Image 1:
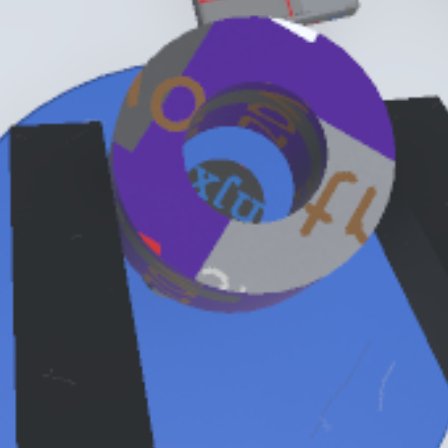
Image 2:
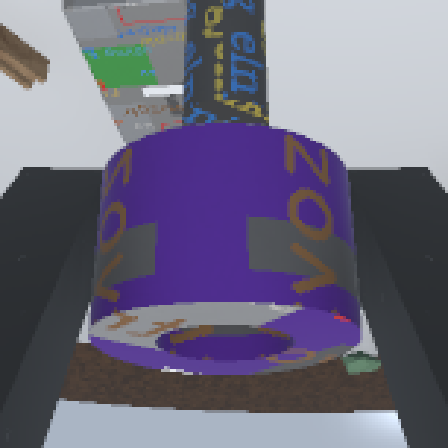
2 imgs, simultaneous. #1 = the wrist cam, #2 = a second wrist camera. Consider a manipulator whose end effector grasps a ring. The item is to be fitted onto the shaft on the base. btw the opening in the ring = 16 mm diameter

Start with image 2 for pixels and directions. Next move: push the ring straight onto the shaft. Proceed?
Yes. It's lined up and straight, so guide it straight on.
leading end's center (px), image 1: (230,188)
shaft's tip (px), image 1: (220,202)
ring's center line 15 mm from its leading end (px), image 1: (248,163)
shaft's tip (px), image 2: (225,123)
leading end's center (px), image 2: (225,186)
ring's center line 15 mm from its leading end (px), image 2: (225,297)
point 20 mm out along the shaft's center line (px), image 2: (225,261)
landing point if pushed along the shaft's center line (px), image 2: (225,123)
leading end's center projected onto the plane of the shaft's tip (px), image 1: (220,202)
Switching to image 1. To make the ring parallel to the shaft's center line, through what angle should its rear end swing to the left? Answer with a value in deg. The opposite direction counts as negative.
0
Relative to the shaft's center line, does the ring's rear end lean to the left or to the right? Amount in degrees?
0°
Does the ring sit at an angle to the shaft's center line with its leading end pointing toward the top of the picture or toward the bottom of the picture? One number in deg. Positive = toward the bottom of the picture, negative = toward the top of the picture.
0
